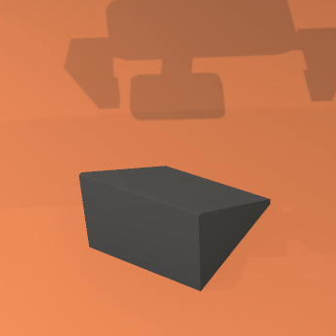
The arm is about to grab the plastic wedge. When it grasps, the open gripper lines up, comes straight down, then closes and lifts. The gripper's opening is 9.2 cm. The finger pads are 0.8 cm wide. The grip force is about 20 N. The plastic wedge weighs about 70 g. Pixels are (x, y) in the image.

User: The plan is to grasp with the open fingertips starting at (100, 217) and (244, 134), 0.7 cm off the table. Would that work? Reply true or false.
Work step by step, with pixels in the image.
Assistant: Way in: a finger hits the plastic wedge at (83, 172).
Answer: false
